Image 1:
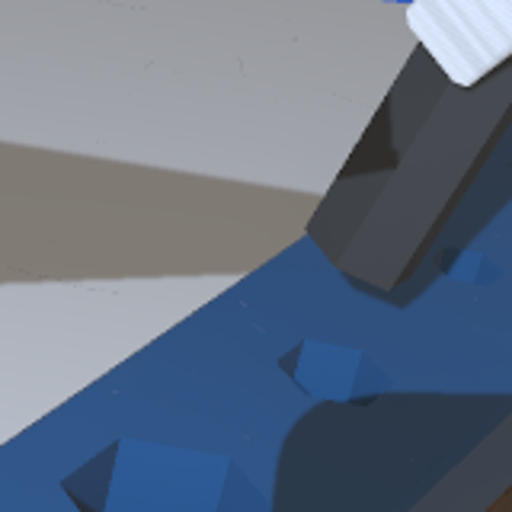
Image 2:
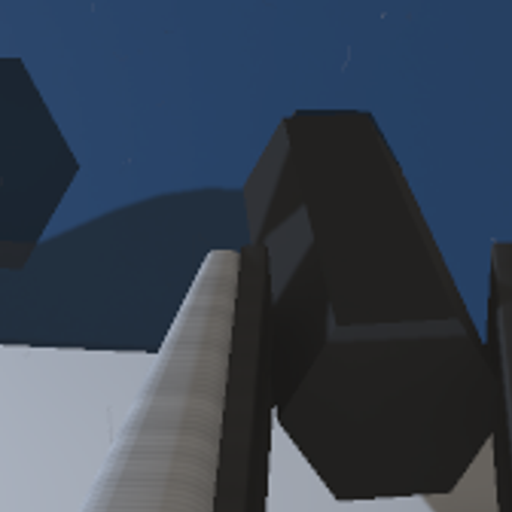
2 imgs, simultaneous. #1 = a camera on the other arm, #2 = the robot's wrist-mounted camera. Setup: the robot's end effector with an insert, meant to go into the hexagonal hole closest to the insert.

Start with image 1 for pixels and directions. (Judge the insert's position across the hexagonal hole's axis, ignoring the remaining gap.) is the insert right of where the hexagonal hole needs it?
no
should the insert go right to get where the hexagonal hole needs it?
yes
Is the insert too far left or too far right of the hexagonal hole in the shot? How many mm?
Left, 1.4 mm
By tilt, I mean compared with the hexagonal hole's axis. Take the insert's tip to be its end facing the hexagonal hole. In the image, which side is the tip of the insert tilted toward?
Left
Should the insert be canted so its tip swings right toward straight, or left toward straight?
Right
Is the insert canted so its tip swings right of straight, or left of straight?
Left
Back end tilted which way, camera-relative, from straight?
Away from the camera.
